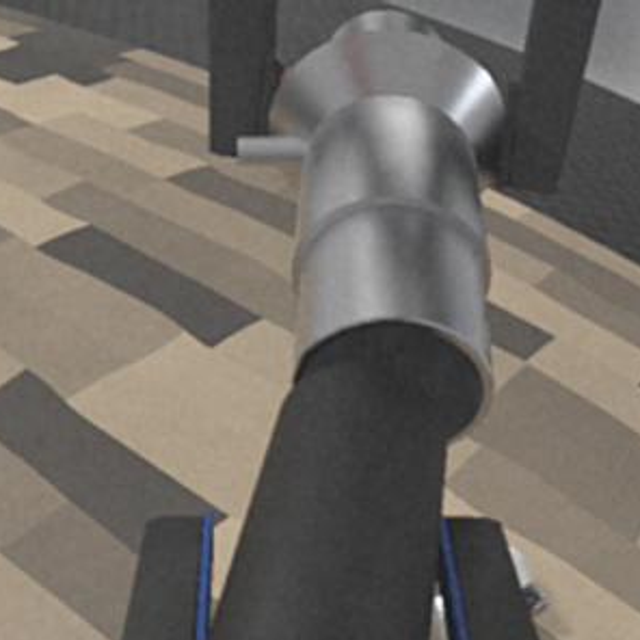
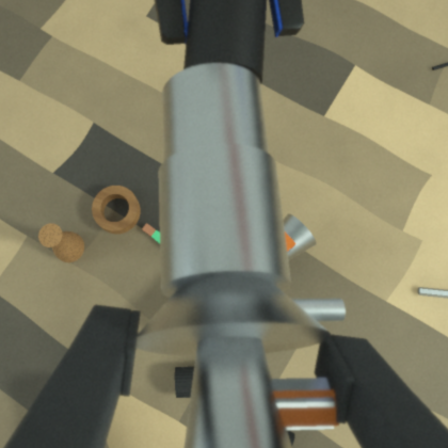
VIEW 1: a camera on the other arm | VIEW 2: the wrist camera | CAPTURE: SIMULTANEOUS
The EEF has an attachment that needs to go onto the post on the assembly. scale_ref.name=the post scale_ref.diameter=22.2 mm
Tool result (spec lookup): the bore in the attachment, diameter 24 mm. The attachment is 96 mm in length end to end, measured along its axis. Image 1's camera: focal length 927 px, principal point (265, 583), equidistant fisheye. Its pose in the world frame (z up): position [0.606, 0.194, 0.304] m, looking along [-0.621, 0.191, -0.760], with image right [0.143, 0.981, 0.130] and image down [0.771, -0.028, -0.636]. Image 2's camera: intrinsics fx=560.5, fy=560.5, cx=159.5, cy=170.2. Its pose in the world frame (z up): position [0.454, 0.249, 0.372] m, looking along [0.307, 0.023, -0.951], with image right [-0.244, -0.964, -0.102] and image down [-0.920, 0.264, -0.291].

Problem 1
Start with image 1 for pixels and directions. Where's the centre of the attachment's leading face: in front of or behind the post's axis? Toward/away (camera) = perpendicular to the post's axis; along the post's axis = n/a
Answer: in front
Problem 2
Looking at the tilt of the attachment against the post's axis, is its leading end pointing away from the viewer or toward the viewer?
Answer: away
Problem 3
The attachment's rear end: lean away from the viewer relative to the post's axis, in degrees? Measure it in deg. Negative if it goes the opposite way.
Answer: -11.3
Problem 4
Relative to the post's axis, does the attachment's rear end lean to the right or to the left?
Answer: left
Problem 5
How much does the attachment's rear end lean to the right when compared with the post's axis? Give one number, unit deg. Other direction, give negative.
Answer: -6.9
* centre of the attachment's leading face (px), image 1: (392, 394)
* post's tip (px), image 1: (361, 436)
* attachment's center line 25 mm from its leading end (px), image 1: (391, 273)
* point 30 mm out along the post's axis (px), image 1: (384, 320)
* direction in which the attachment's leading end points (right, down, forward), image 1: [-0.08, 0.85, -0.52]
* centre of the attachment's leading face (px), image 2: (211, 92)
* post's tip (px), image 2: (222, 79)
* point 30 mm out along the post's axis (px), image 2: (214, 183)
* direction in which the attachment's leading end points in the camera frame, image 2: [-0.02, -0.90, 0.44]
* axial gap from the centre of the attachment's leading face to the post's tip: 0.56 cm
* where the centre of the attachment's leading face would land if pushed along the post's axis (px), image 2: (212, 73)
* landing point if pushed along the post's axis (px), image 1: (388, 419)
